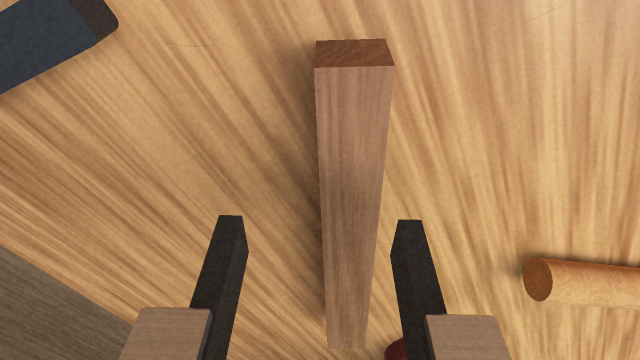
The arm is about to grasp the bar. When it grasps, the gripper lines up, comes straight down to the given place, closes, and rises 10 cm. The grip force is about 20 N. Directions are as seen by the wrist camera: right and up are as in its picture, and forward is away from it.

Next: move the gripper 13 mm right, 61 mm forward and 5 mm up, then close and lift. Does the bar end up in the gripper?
Yes.

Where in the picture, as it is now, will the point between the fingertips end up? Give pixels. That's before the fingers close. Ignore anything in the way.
(344, 207)

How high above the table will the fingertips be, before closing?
11 mm

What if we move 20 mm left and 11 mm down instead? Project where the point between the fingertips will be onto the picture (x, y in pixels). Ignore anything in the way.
(267, 261)

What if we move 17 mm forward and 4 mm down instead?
(319, 236)

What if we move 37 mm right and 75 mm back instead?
(552, 303)

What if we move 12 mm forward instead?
(319, 228)
